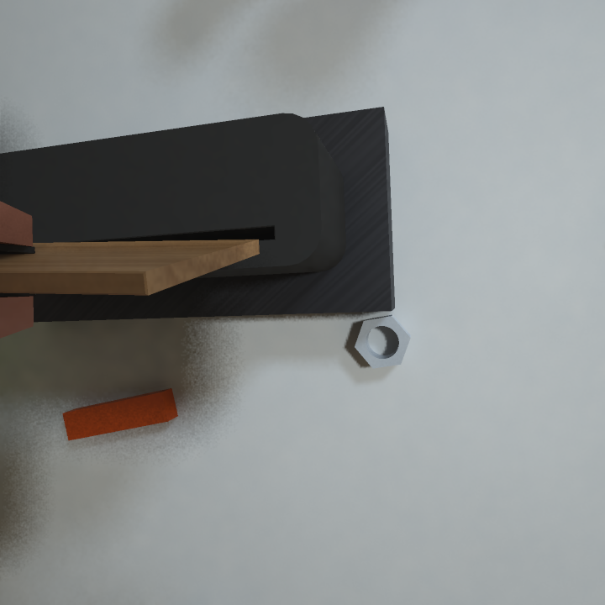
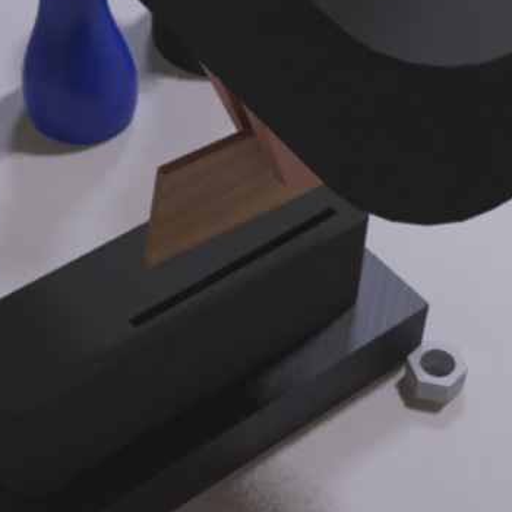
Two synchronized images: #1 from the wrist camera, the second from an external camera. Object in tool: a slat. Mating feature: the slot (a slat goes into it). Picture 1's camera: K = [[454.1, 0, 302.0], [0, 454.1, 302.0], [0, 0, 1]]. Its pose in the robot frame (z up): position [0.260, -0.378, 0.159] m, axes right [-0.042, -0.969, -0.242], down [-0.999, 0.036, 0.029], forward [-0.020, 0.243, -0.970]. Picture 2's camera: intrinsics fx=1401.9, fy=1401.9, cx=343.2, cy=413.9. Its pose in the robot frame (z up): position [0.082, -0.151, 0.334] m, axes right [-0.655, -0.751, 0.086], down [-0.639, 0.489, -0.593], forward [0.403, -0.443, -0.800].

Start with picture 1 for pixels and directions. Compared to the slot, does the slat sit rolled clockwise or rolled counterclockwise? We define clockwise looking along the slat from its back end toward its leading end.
clockwise

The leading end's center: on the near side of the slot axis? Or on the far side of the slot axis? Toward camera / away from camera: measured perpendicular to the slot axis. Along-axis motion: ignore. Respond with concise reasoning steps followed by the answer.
Picture 1: leading end at [99, 248], slot at [142, 242]
Picture 2: leading end at [259, 210], slot at [237, 264]
Let g be the gap along the axis, d the offset away from picture 1's camera, and s the offset downward in picture 1
s ≈ 2.6 mm
In picture 1 it looks 7.9 mm out along the axis: 0.55 g + 0.83 d - 0.02 s = 7.9
In picture 2 it looks 13.9 mm out along the axis: 0.68 g - 0.36 d - 0.65 s = 13.9
Solving: g = 20.7 mm, d = -4.2 mm
=> near side

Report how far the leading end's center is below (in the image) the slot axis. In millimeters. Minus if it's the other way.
2.6

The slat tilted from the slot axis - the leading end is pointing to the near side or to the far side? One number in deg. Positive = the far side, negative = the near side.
2

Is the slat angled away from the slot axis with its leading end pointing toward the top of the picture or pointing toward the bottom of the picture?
up

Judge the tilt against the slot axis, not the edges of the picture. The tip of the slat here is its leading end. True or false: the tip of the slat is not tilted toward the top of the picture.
False

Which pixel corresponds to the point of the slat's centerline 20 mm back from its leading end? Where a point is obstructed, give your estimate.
[17, 262]

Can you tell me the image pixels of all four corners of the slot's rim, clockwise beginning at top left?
[29, 245], [273, 226], [274, 239], [30, 257]

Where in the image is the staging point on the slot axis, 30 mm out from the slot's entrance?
[47, 226]

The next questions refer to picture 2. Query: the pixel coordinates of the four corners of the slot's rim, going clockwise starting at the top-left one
[128, 320], [330, 206], [337, 213], [135, 327]

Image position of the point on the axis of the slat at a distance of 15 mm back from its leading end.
[268, 174]

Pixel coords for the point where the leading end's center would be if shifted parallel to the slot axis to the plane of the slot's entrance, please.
[256, 266]

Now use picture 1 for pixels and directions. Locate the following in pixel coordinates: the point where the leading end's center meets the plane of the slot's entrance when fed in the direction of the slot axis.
[156, 255]

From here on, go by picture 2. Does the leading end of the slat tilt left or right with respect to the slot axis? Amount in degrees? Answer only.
left, 7°

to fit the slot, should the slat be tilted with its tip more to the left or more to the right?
right

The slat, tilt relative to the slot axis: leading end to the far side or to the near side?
far side
